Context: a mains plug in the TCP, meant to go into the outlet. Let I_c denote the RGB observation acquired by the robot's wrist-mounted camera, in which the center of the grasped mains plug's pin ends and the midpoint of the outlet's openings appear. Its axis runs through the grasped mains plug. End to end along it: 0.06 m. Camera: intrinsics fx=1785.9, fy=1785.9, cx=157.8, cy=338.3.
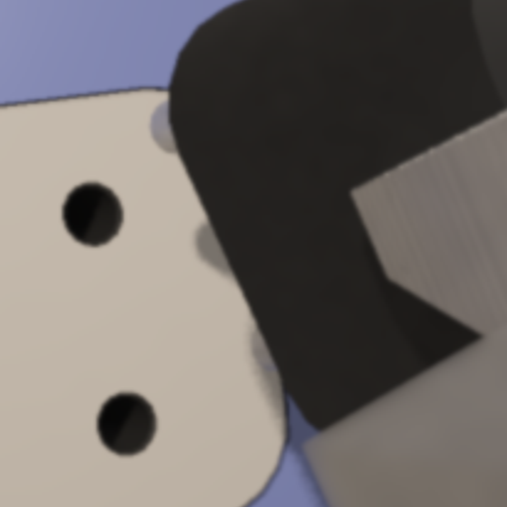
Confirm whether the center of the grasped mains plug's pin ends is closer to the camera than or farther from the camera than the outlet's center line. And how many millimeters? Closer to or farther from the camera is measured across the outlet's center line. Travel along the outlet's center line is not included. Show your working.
Tip at (223, 237), outlet at (109, 319)
Gap along the axis ≈ 20.9 mm
Pushed straight in, it lands at (127, 254)
Its miss has a component of 26.2 px farther from the camera
Scale that way ≈ 10.4 px/mm
Offset = 26.2 / 10.4 = 2.5 mm
So: farther, 2.5 mm
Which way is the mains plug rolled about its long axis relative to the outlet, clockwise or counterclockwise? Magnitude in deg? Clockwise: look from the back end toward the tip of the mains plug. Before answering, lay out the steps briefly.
Across its tip, its midline runs from (162, 103) to (283, 368)
Matched to the outlet, that would run from (200, 91) to (246, 381)
So it's rolled about 17° counterclockwise
So: counterclockwise, 17 degrees
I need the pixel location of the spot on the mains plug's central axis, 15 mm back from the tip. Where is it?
(310, 222)
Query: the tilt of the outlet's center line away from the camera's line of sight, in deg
21 degrees
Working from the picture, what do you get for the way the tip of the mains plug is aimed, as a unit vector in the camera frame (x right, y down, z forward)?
[-0.38, 0.02, 0.93]
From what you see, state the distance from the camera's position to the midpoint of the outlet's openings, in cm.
16.0 cm
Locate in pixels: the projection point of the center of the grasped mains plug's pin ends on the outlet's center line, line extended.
(203, 311)
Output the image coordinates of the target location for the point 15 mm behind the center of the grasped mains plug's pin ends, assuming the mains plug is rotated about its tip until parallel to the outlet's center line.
(310, 222)
